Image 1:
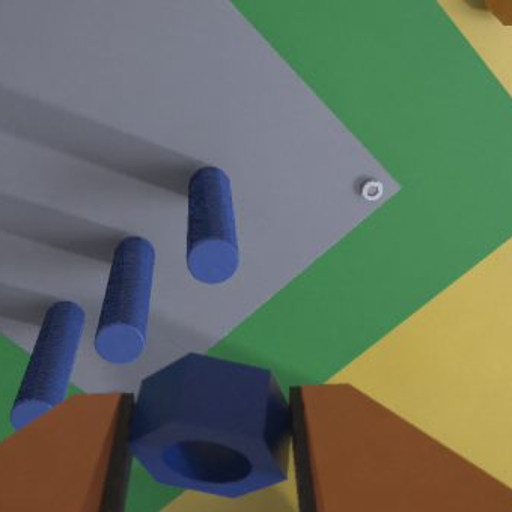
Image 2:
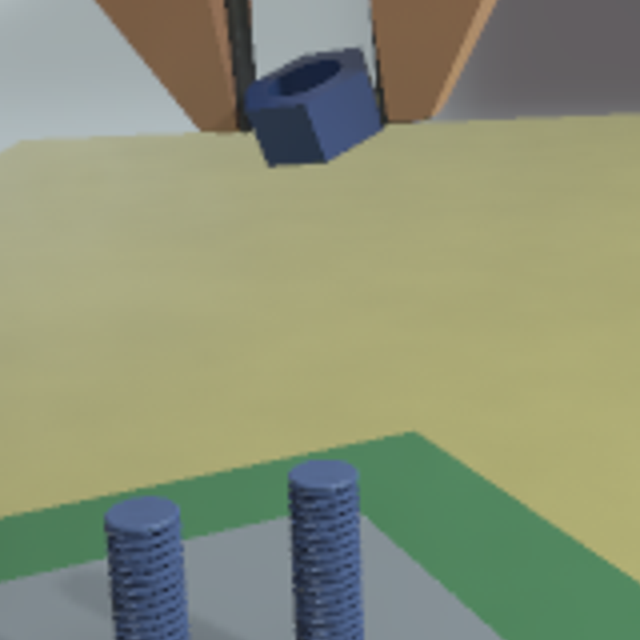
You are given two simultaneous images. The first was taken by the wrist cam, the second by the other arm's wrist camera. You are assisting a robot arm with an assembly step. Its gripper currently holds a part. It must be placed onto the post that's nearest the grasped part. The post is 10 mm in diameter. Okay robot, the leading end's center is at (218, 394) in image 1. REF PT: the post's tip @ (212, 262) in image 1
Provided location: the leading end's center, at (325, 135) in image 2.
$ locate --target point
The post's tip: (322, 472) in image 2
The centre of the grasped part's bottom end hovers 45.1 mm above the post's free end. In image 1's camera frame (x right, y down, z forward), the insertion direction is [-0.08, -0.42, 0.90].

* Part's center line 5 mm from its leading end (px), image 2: (313, 102)
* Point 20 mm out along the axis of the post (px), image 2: (316, 332)
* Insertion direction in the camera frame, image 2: [0.04, 0.97, 0.25]
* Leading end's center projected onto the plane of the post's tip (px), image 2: (337, 452)
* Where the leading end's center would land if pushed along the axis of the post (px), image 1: (211, 228)
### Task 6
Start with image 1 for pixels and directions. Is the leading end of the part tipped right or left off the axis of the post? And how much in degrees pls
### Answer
11° right
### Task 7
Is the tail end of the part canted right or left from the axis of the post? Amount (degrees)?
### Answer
11° left
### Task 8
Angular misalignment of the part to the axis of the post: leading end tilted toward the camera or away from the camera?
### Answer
Toward
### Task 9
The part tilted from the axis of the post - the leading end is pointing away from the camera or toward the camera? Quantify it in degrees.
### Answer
20° toward
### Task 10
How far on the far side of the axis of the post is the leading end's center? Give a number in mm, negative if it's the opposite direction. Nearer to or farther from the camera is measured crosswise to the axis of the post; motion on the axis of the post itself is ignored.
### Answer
-7
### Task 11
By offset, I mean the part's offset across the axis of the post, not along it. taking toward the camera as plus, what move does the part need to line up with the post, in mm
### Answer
-7 mm
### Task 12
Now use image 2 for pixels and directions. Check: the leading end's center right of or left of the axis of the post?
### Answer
Right
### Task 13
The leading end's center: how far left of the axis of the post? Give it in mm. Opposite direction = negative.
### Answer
-2
